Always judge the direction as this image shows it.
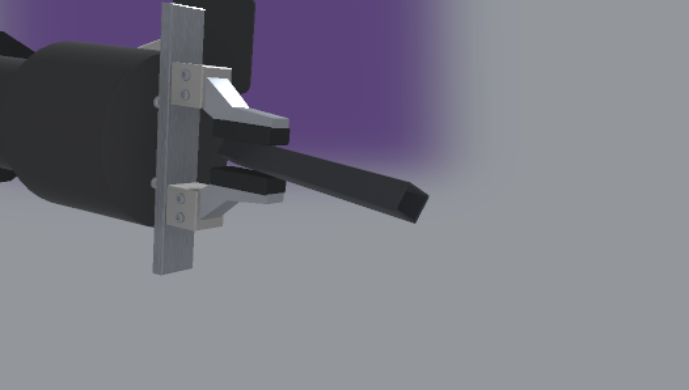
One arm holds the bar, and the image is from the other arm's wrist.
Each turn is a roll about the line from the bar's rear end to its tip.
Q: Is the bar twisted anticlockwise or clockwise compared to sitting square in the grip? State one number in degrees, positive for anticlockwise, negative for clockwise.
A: -27
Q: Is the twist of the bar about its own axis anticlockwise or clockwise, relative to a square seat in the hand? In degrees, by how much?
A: 27 degrees clockwise
